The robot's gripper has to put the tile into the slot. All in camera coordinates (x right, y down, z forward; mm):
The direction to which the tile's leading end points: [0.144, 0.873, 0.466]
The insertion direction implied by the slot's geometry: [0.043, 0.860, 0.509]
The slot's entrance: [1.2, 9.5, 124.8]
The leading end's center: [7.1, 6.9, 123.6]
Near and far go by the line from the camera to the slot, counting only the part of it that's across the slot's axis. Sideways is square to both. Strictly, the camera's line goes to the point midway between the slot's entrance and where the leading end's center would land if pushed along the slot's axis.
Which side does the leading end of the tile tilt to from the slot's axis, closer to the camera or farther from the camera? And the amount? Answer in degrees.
2° closer
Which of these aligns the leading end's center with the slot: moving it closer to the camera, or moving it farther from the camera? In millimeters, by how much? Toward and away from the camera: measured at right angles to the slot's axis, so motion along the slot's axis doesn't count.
0.3 mm closer
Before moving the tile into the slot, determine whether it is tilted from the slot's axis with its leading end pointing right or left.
Right
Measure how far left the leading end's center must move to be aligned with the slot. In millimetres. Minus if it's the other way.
6.1
